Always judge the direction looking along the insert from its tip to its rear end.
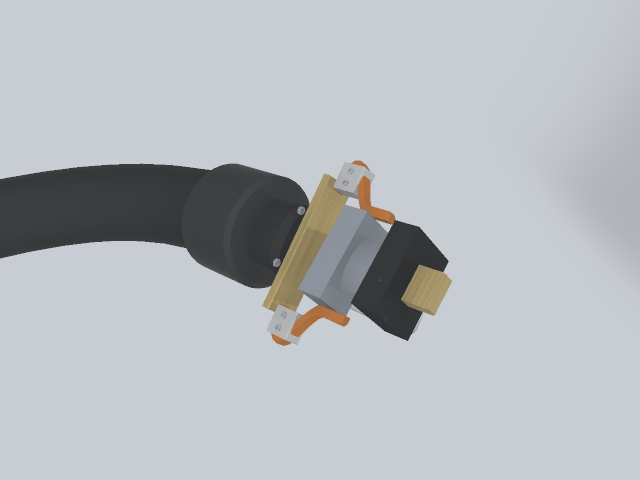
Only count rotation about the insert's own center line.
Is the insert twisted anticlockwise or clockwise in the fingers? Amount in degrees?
Clockwise, 7 deg
